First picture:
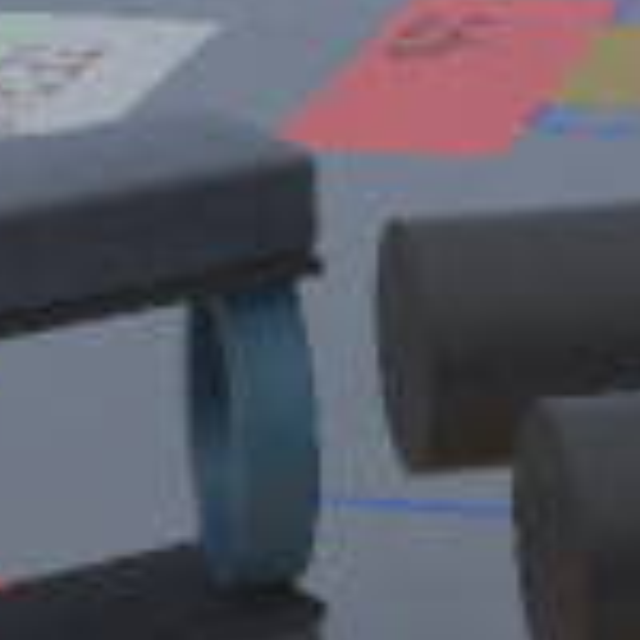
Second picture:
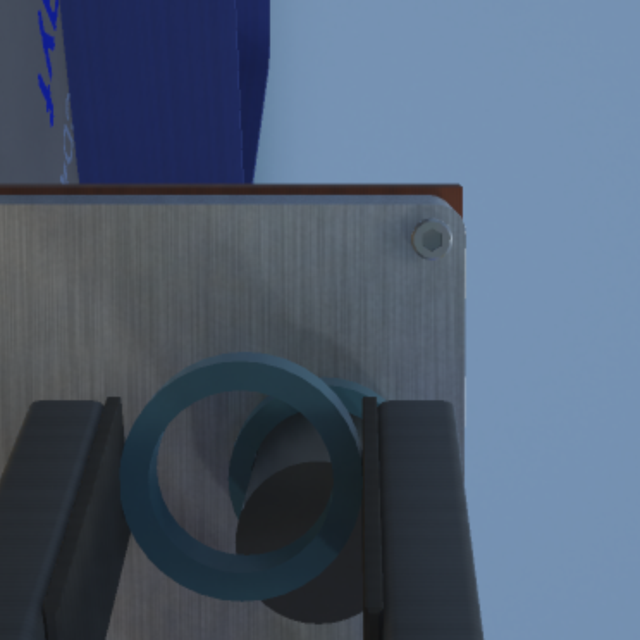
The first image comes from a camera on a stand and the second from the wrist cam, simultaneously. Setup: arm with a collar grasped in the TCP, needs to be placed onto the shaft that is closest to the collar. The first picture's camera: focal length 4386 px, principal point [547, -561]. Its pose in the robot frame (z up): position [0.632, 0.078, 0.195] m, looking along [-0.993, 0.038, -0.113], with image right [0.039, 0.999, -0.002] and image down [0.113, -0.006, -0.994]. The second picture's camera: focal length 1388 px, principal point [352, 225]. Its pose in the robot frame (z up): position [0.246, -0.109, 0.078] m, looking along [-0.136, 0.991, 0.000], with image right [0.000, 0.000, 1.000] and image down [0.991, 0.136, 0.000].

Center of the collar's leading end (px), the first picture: [286, 409]
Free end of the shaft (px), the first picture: [402, 346]
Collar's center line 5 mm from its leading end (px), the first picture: [230, 414]
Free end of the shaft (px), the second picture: [318, 543]
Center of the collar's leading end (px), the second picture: [245, 467]
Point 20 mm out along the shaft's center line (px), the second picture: [314, 595]
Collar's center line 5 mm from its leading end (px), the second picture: [242, 478]
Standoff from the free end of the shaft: 7.9 mm
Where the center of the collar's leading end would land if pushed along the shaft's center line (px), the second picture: [250, 452]
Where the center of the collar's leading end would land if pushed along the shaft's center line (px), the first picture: [372, 401]
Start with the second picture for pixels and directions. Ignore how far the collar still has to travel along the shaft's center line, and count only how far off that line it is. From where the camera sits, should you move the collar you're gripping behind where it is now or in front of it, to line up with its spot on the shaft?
Behind
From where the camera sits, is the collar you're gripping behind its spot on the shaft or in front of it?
In front
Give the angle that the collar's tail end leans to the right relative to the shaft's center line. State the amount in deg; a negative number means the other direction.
-1
